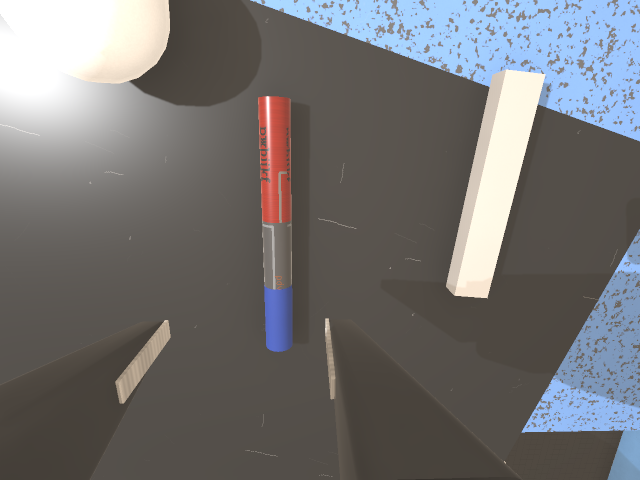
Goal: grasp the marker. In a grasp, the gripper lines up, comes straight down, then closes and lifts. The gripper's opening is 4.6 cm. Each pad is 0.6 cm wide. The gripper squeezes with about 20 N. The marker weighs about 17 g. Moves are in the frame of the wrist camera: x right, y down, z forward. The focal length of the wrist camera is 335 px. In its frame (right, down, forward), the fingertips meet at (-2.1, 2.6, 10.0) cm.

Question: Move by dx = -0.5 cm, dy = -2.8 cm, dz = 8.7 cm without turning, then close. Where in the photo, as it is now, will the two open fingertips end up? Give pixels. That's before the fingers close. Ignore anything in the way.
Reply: (230, 236) and (313, 235)

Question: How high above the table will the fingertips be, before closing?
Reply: 0.8 cm

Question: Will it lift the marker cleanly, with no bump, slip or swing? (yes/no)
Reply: yes
